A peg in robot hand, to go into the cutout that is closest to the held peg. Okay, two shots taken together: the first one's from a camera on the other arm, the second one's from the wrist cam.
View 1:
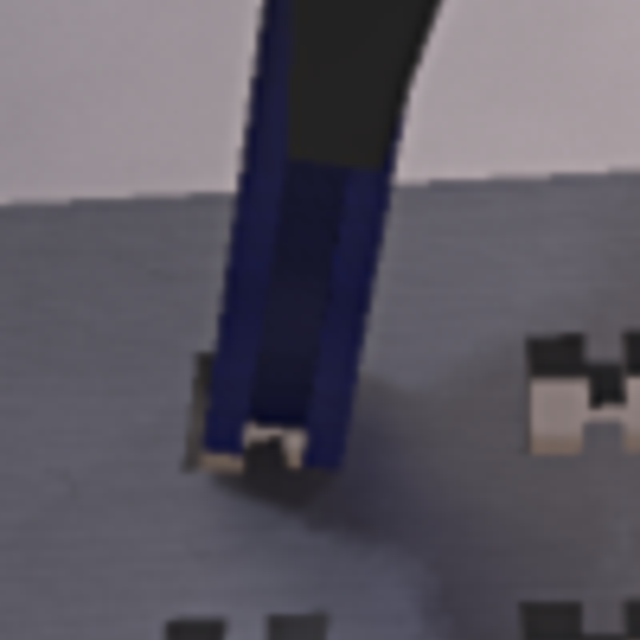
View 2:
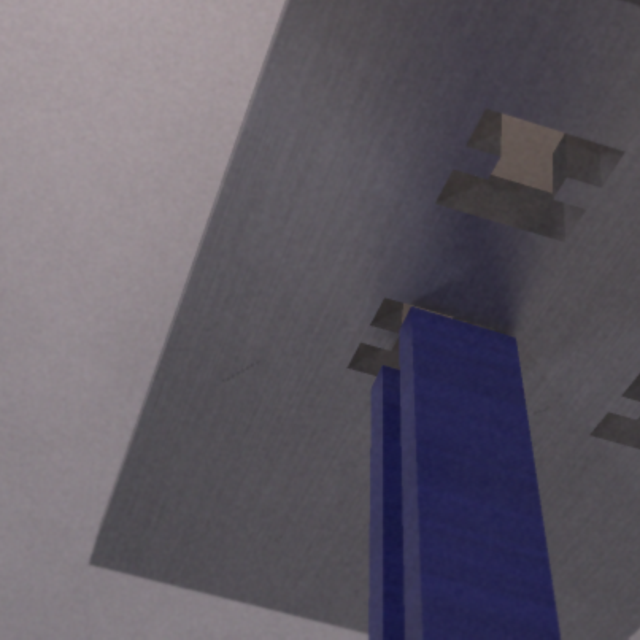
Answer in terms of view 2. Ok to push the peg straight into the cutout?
No. Tilt the peg's rear end 5.2° to the left and 13.4° away from the viewer, pivoting on its tip. Turn it 2.0° anticlockwise, as seen from its rear end. Shift the peg 1.9 mm to the left and 0.7 mm away from the viewer. Then guide it straight in.
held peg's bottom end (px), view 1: (277, 410)
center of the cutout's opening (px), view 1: (267, 407)
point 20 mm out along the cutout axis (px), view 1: (228, 242)
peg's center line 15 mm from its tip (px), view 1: (296, 291)
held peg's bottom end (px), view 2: (442, 360)
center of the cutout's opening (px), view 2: (424, 350)
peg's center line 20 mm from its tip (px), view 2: (452, 516)
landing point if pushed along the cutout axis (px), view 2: (443, 348)
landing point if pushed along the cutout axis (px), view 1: (280, 422)
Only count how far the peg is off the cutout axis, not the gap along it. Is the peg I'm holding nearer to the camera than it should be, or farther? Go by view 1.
It's nearer than it should be.
